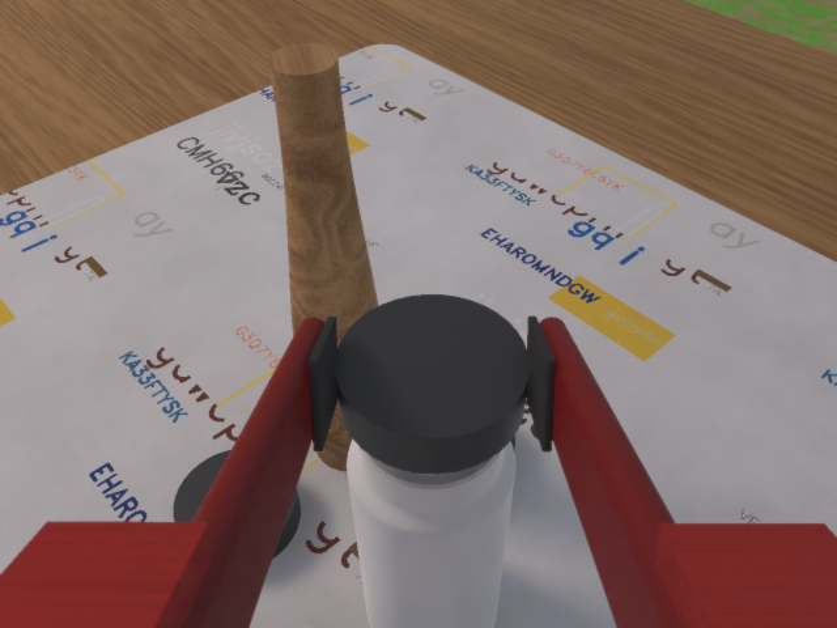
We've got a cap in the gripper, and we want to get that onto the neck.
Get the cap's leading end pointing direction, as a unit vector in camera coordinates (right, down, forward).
[0.01, 0.72, 0.69]
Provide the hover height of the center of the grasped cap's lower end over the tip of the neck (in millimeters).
9.6 mm
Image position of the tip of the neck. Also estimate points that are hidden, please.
(431, 422)
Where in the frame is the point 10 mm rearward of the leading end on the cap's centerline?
(432, 365)
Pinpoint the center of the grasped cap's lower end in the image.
(432, 397)
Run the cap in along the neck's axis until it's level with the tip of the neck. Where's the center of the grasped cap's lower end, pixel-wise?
(432, 424)
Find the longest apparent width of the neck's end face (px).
144 px
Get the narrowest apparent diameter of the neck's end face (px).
115 px
